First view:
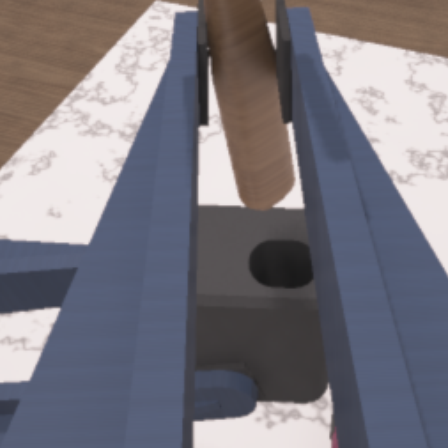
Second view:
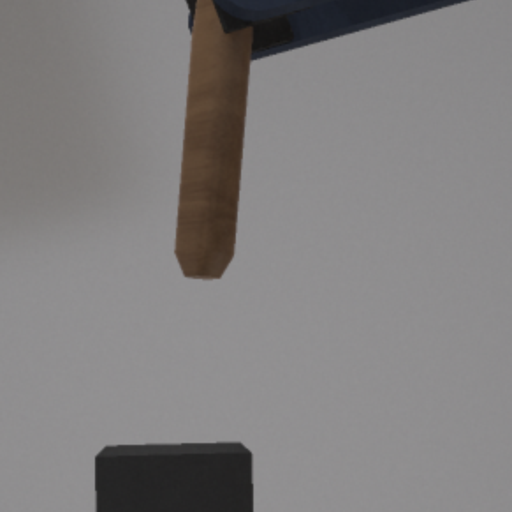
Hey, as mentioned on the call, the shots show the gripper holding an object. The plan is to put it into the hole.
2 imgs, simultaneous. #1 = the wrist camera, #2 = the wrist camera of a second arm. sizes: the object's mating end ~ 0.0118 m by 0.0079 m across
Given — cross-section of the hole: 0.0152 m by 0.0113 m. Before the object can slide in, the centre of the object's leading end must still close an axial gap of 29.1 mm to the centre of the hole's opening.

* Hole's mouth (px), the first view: (283, 263)
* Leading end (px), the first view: (268, 195)
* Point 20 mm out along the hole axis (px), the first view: (285, 207)
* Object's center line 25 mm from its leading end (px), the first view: (254, 122)
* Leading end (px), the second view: (202, 277)
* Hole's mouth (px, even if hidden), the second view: (182, 447)
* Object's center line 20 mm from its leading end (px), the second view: (211, 160)
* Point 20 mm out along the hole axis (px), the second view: (179, 333)
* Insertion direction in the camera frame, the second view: [0.03, 1.00, -0.05]
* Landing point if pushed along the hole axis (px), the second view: (206, 446)
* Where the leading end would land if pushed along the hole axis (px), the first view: (266, 279)

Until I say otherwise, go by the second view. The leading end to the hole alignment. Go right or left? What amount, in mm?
4.1 mm left

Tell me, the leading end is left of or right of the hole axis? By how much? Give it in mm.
4.1 mm right

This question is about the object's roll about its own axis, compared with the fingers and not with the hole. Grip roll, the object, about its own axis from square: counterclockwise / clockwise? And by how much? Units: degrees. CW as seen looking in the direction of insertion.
29° counterclockwise

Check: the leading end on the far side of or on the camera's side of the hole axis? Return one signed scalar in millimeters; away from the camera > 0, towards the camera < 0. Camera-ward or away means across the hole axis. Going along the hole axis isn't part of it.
-3.2

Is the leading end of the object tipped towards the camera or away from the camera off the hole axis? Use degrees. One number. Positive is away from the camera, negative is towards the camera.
6

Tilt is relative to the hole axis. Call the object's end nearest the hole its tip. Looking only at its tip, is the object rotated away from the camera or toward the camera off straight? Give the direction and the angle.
Away from the camera, 6°

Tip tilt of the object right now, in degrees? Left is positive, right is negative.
+6°

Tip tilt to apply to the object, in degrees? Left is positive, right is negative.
-6°

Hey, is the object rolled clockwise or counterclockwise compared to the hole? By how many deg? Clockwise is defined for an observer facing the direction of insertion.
34° counterclockwise

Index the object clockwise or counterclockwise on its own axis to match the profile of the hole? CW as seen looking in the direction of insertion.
Clockwise
